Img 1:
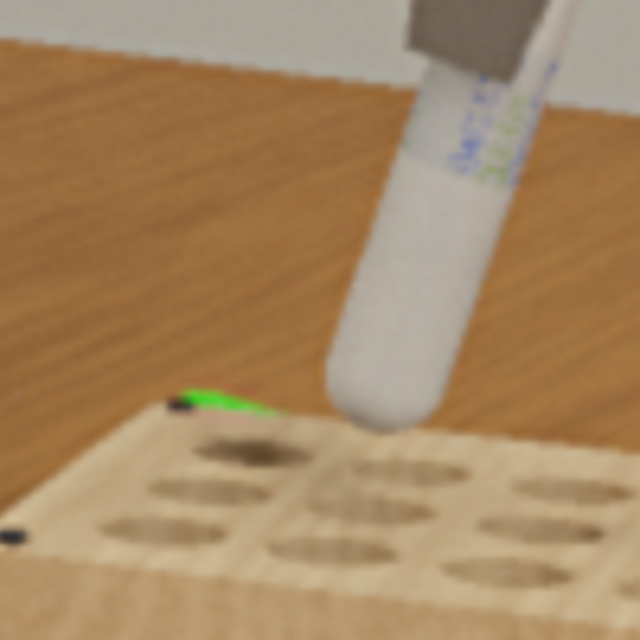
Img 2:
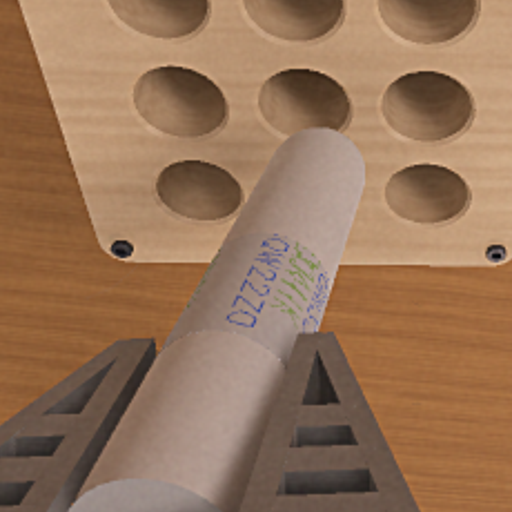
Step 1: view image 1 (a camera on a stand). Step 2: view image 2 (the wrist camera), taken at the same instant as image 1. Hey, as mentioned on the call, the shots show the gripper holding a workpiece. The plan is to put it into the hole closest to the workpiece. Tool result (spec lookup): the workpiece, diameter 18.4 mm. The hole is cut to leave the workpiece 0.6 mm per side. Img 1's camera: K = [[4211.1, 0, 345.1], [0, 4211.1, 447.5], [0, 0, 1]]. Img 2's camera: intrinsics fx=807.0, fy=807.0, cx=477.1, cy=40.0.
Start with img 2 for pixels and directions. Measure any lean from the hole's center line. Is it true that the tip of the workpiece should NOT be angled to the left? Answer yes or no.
no
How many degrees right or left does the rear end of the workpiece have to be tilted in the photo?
7° right.
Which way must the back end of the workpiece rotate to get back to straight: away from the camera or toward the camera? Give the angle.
Away from the camera, 14°
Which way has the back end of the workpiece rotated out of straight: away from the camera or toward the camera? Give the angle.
Toward the camera, 14°
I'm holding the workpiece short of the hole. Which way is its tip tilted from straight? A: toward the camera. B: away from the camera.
B
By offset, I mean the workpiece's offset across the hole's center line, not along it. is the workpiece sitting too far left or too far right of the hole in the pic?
too far right
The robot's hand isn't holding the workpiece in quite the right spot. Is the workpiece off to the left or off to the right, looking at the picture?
It's off to the right.
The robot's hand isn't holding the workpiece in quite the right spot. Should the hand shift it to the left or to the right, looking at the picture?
It should shift it to the left.
